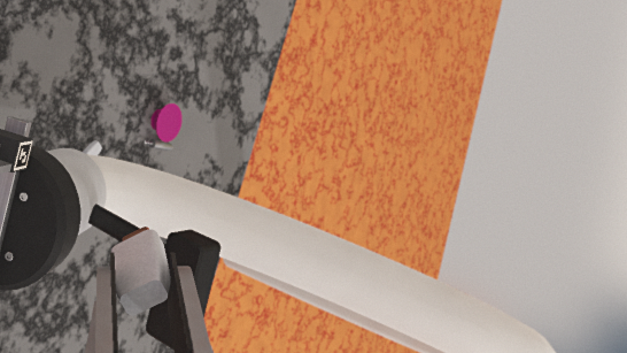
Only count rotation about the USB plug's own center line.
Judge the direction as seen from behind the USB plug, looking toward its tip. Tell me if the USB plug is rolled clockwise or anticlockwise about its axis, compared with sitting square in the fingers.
Anticlockwise

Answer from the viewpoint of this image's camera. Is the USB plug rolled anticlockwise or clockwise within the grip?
Anticlockwise
